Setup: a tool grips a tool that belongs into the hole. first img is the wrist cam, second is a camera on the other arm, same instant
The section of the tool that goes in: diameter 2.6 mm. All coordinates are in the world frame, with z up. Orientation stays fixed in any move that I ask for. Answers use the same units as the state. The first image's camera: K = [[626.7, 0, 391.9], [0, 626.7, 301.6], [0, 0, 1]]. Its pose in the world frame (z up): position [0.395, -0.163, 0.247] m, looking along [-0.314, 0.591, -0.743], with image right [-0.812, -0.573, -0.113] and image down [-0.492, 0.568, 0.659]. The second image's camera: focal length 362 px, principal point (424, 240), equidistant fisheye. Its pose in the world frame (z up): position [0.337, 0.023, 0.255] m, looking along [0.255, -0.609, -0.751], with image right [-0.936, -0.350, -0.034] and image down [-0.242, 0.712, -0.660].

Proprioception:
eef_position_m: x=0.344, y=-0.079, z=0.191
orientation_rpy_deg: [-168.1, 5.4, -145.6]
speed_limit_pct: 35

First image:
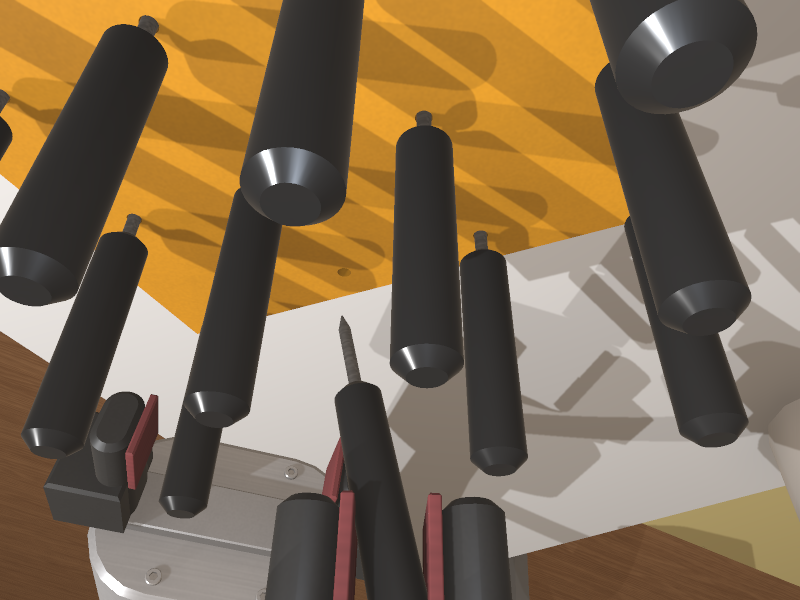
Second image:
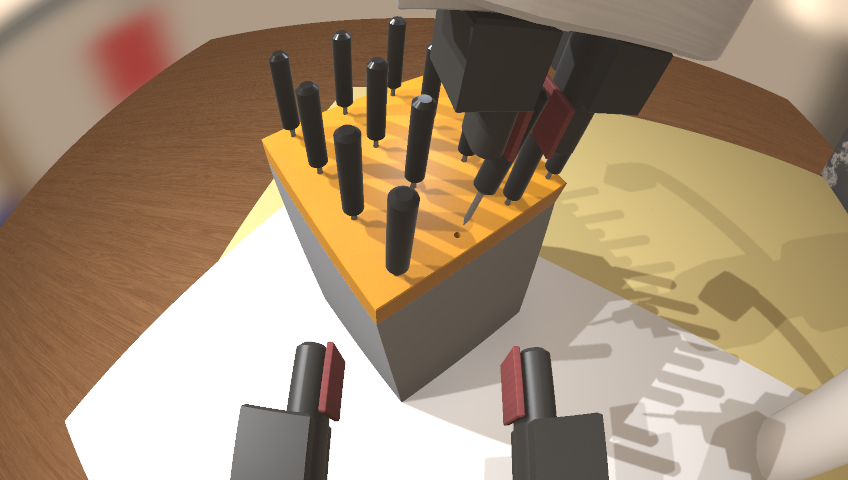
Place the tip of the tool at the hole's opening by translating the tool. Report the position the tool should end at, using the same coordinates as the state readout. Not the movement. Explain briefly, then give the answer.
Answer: Now at x=0.344, y=-0.079, z=0.191
Move by x=0.003, y=-0.003, z=-0.010
x: 0.344 + 0.003 = 0.347
y: -0.079 - 0.003 = -0.082
z: 0.191 - 0.010 = 0.181
Answer: x=0.347, y=-0.082, z=0.181

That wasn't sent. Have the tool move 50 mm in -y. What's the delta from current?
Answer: x=0.000, y=-0.050, z=0.000
